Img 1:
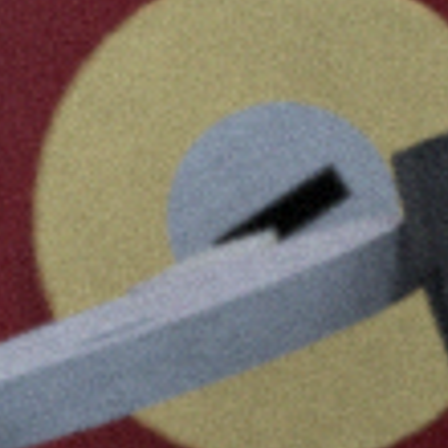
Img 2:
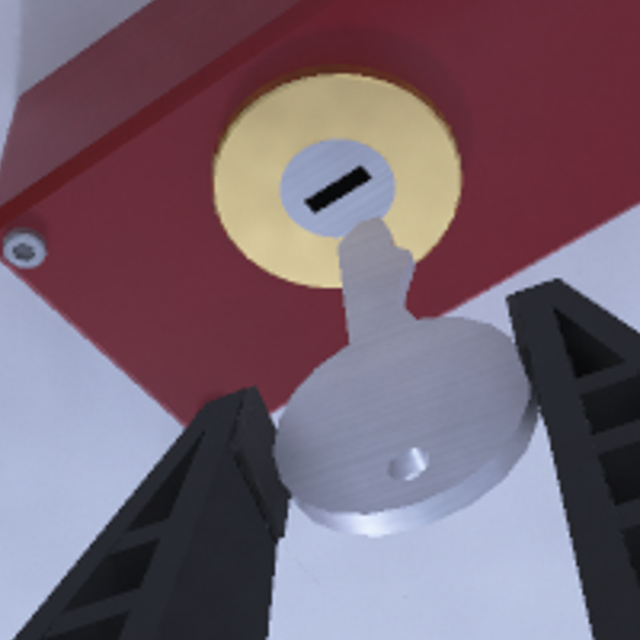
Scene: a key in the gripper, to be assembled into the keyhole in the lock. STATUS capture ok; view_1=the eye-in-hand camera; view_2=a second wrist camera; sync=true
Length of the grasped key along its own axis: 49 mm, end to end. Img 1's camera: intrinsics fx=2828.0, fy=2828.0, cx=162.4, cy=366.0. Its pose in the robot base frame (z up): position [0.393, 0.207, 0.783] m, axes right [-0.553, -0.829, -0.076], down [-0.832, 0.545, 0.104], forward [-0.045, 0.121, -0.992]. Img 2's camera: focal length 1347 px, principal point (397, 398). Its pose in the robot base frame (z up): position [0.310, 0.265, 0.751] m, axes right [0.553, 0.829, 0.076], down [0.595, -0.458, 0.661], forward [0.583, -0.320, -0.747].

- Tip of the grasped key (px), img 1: (214, 266)
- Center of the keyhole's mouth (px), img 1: (282, 218)
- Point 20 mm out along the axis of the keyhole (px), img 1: (269, 237)
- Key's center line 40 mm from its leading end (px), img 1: (136, 354)
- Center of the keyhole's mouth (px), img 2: (337, 189)
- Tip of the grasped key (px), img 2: (371, 225)
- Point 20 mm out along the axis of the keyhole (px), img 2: (345, 284)
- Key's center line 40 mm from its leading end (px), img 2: (409, 451)
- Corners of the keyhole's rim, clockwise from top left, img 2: (303, 200), (361, 164), (372, 178), (314, 214)
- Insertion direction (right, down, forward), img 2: [-0.08, -0.66, 0.75]
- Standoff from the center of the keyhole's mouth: 11.6 mm
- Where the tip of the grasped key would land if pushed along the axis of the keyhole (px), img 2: (366, 173)
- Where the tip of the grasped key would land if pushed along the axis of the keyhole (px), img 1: (224, 253)

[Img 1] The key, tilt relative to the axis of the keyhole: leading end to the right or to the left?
Right

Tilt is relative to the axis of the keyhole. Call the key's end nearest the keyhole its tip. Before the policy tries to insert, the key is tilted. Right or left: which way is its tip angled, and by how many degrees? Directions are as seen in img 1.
Right, 2 degrees

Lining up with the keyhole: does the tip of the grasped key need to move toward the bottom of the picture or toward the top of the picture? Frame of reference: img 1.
Up

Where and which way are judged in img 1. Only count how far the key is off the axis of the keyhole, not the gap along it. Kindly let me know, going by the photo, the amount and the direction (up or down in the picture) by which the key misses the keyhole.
Down, 2.2 mm

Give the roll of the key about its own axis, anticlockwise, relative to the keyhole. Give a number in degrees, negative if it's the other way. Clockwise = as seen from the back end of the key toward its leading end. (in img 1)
-14

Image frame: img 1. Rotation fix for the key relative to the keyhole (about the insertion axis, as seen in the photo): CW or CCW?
CCW

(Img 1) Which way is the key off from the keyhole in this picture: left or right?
left

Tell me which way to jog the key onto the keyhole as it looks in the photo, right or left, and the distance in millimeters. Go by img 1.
Right, 3.6 millimeters

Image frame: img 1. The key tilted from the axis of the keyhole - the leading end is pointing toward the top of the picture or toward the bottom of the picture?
Up

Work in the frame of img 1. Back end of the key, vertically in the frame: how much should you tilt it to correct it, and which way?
2°, up

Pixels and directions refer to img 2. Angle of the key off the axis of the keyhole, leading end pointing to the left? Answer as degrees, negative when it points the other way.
2

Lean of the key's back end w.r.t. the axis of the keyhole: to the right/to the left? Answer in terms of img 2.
Right
